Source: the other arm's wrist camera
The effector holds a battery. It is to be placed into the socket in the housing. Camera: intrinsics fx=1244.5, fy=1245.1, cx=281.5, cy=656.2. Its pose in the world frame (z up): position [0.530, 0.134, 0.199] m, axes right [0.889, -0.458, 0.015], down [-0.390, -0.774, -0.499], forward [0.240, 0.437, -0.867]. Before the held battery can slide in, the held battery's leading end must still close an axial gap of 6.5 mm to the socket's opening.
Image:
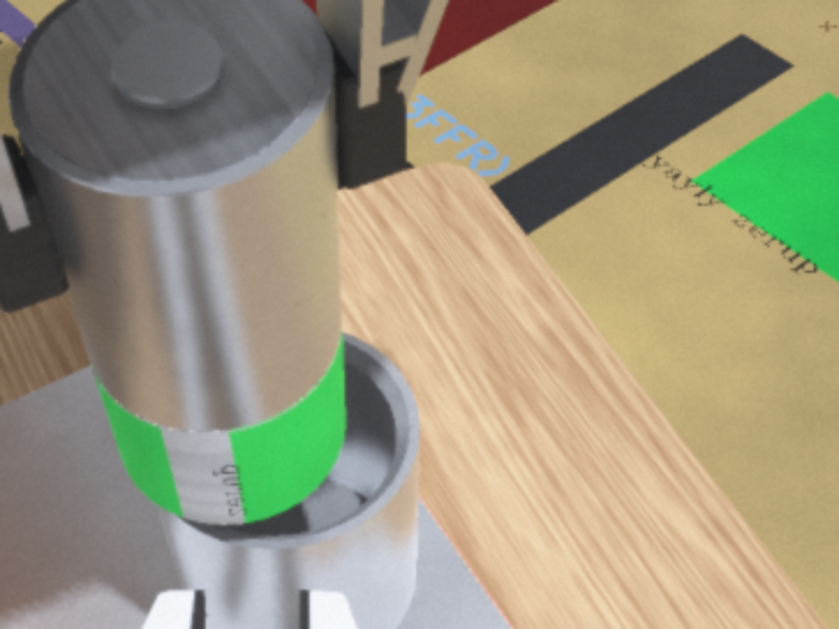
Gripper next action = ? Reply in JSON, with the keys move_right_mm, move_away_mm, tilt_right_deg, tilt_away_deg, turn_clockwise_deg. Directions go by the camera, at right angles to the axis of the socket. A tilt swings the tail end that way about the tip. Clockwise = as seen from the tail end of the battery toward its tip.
{"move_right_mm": 7.0, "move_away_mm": 3.1, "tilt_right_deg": -1, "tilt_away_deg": 2, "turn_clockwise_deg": 0}
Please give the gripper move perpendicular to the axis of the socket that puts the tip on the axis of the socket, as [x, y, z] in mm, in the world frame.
[7.5, 0.6, 0.8]
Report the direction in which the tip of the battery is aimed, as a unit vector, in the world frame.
[0.11, 0.04, -0.99]
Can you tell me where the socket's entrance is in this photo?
(279, 430)
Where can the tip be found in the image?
(231, 427)
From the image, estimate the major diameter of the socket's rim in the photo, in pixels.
232
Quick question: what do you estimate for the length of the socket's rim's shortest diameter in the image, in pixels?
186
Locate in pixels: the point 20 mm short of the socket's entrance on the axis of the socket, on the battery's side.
(267, 339)
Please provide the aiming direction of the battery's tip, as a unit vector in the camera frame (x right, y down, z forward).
[0.07, 0.42, 0.91]
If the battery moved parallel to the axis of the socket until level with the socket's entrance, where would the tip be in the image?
(236, 454)
